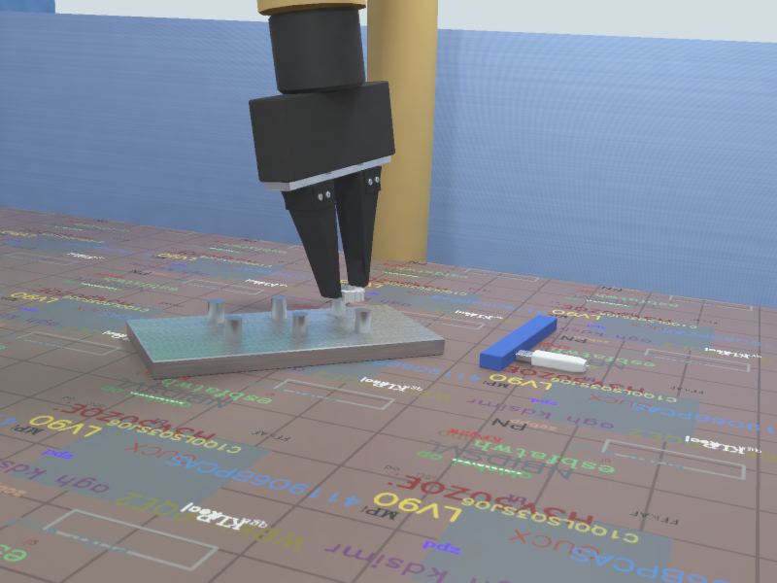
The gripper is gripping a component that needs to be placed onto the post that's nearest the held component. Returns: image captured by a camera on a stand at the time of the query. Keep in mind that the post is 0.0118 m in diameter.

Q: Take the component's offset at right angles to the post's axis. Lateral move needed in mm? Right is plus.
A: 13 mm
